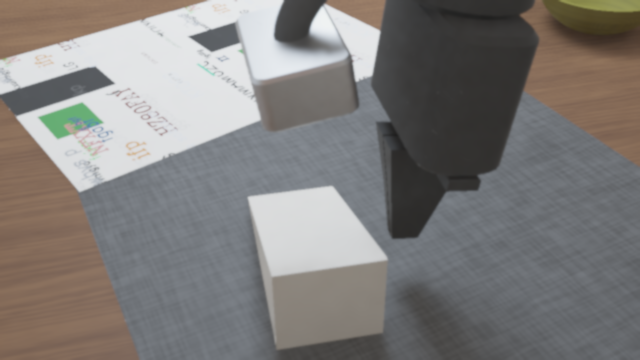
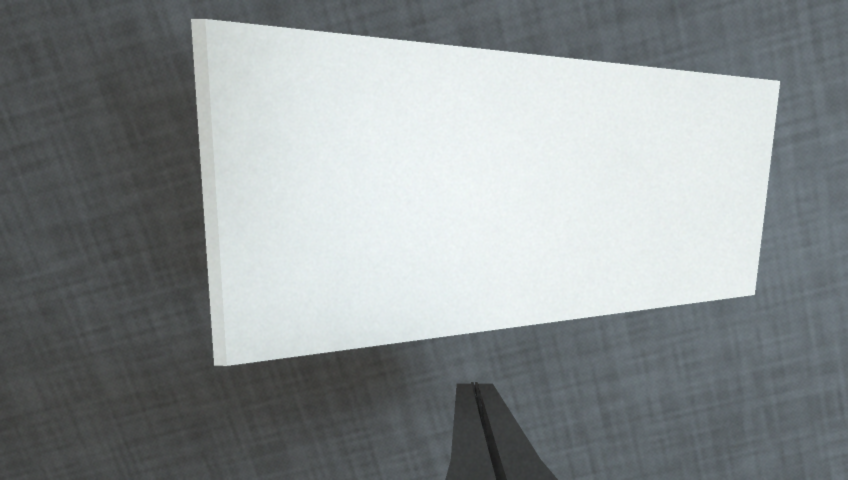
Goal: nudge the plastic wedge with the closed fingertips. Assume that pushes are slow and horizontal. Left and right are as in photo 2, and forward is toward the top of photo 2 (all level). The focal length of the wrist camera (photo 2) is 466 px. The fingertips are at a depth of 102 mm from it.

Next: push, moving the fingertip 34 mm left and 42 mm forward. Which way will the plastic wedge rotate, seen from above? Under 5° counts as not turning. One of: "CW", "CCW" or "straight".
CW

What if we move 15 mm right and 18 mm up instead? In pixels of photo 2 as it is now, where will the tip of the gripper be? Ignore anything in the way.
(564, 459)

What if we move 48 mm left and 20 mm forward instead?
(248, 320)
